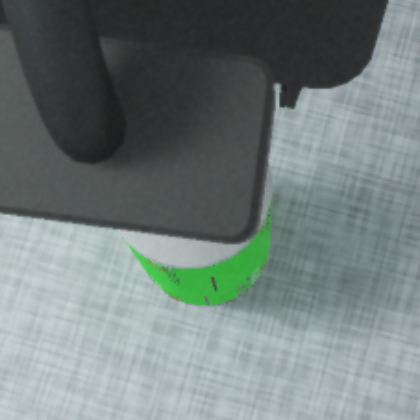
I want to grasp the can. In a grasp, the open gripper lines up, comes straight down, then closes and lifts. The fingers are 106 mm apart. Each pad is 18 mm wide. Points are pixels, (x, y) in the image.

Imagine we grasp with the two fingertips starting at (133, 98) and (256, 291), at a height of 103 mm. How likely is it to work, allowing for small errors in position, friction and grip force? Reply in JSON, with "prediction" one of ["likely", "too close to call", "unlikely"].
{"prediction": "likely"}
